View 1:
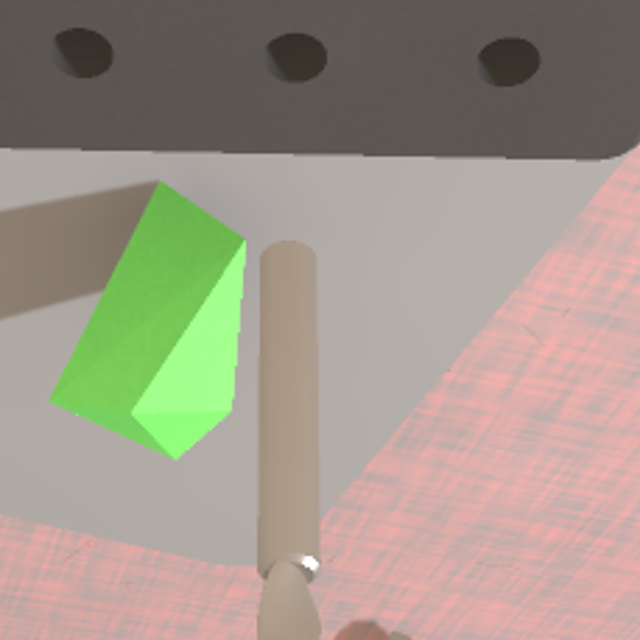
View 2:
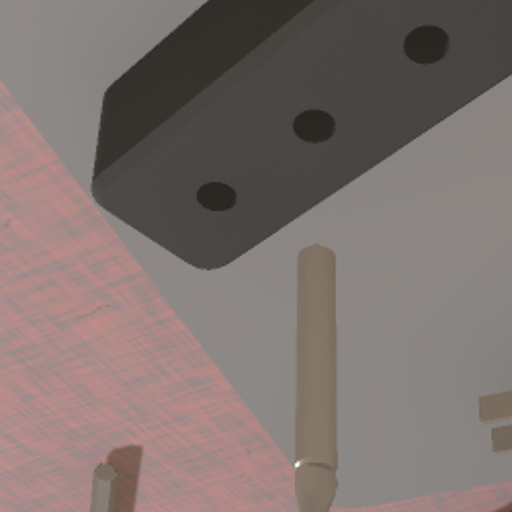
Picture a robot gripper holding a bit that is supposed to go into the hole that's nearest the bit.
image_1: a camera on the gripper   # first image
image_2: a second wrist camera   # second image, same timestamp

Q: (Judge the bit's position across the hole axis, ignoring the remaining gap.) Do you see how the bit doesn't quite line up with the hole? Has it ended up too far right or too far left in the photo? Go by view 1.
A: It's ended up too far left.
